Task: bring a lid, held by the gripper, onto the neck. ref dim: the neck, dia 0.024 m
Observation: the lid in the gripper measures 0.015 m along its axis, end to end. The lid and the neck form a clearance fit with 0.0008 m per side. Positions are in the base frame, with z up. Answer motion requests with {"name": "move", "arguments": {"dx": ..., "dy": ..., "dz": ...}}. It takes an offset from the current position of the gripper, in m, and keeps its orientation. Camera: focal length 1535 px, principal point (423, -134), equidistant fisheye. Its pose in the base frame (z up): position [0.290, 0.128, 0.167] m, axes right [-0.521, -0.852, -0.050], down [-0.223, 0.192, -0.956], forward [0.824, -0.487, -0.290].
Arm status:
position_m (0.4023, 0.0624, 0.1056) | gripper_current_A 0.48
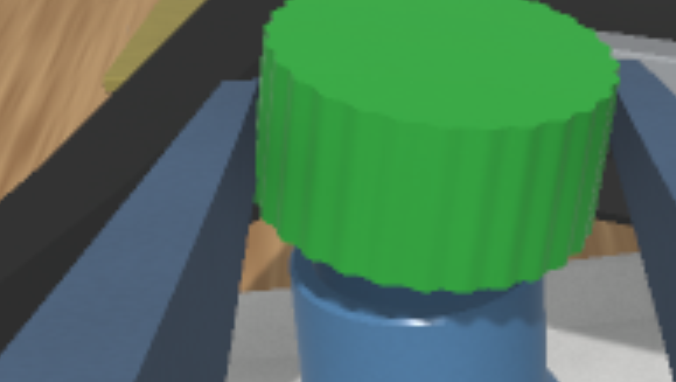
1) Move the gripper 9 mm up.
{"name": "move", "arguments": {"dx": 0.0000, "dy": 0.0000, "dz": 0.0090}}
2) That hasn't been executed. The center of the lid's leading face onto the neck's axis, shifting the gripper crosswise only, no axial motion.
{"name": "move", "arguments": {"dx": 0.0010, "dy": 0.0005, "dz": 0.0000}}
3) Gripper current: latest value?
0.48 A
